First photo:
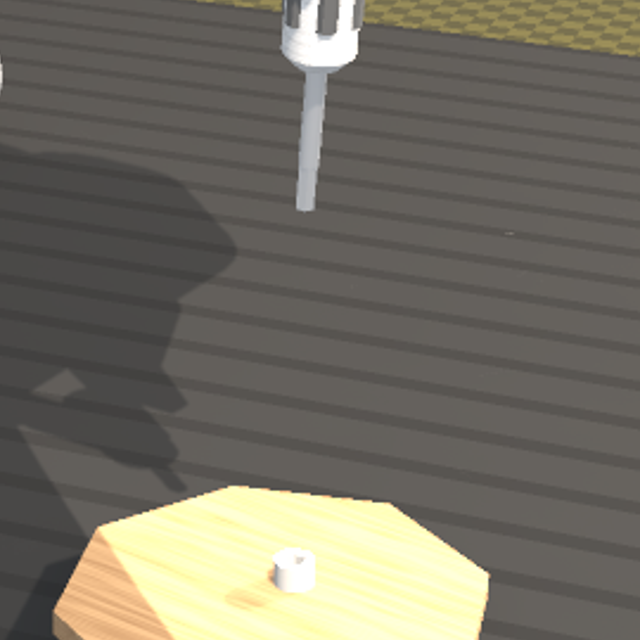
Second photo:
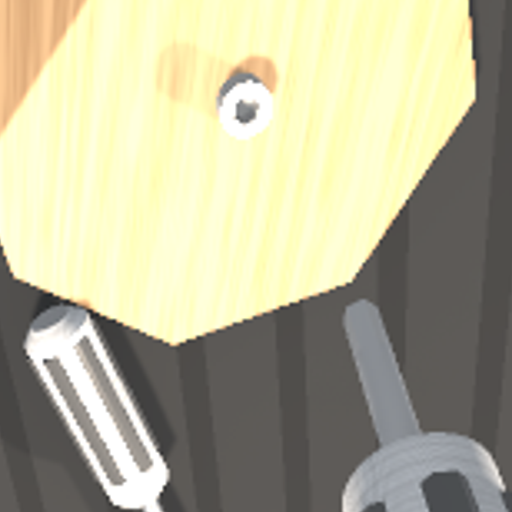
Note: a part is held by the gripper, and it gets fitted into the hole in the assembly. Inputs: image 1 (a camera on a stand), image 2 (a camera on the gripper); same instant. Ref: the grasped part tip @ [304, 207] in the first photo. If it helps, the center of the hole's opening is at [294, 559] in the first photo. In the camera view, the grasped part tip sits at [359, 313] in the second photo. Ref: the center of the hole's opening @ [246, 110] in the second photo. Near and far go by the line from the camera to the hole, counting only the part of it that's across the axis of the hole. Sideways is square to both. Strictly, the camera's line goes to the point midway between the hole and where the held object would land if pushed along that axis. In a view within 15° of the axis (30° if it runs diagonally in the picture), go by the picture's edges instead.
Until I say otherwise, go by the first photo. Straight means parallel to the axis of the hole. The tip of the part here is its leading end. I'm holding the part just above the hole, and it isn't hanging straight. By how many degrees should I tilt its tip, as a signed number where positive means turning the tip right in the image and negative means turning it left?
3°

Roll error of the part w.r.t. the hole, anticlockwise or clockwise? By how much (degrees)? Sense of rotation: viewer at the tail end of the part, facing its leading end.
Unclear from this view: somewhere between 17° clockwise and 14° anticlockwise. A closer look or another angle would help.

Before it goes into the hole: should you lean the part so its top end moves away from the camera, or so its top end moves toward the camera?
away

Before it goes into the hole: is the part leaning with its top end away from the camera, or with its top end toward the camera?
toward
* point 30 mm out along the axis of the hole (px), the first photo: [298, 441]
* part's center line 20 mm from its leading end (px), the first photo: [312, 120]
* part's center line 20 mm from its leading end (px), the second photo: [390, 406]
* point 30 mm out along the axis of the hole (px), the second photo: [277, 166]
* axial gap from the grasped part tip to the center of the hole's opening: 84.8 mm
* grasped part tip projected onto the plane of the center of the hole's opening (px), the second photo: [246, 109]
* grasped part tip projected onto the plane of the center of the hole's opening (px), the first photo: [293, 559]

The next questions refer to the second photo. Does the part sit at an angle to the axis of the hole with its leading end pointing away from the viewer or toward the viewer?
toward

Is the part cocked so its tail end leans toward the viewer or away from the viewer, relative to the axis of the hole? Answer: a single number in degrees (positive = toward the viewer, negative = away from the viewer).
-2
